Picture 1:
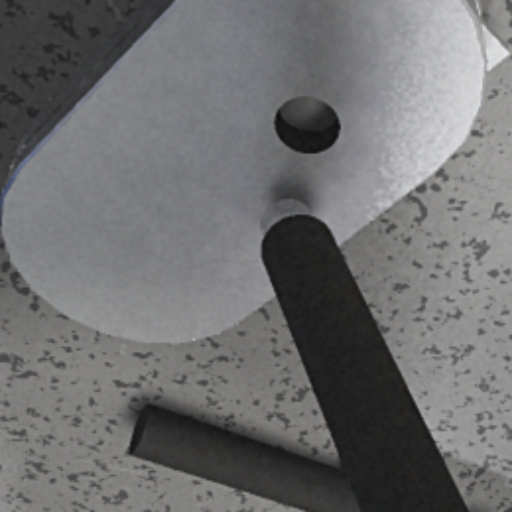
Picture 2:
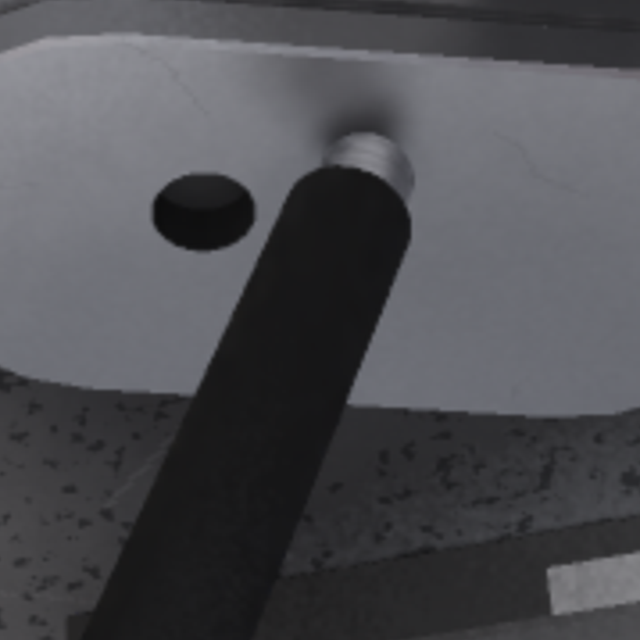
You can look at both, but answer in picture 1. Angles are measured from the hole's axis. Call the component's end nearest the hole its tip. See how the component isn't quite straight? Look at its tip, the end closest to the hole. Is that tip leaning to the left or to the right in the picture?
Left
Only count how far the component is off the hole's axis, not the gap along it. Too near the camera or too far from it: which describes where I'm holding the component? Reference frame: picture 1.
Too far from it.
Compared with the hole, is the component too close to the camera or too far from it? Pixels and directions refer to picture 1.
Too far
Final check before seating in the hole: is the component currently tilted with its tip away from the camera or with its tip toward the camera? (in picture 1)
It is tilted with its tip 10° away from the camera.
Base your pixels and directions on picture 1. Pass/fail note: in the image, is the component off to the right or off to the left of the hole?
Off to the left
